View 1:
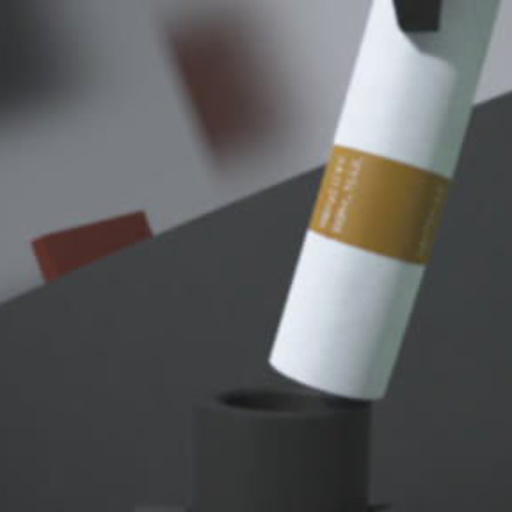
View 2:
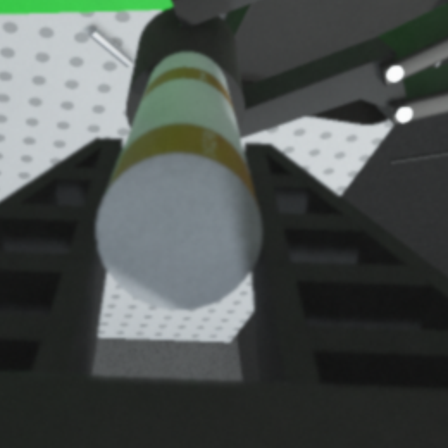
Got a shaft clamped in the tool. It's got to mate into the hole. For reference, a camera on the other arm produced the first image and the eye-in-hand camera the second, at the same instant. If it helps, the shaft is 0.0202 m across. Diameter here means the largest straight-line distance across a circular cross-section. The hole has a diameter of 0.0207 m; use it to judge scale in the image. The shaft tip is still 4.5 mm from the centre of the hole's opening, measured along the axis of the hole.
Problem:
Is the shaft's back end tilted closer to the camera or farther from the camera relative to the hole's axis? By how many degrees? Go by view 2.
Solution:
closer, 16°
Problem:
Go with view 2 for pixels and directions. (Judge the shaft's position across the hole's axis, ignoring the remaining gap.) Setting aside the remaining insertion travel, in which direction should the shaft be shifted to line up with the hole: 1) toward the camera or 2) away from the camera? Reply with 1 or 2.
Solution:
2
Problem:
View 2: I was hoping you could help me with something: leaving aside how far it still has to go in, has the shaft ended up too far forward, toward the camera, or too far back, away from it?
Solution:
forward
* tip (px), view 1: (327, 376)
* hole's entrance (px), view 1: (280, 398)
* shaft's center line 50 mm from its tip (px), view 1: (412, 91)
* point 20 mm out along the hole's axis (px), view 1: (281, 283)
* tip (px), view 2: (187, 91)
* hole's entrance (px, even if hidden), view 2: (185, 111)
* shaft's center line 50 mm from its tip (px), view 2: (184, 146)
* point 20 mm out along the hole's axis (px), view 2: (183, 152)
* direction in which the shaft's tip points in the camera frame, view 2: [0.02, -0.15, 0.99]
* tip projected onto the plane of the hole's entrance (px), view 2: (187, 83)
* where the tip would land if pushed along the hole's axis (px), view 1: (326, 402)
